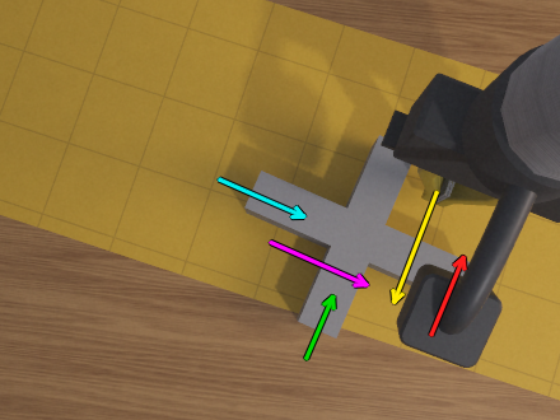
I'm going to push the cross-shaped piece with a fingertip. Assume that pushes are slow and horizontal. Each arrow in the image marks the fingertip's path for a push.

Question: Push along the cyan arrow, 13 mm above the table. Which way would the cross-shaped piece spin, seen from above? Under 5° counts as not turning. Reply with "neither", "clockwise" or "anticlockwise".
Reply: neither
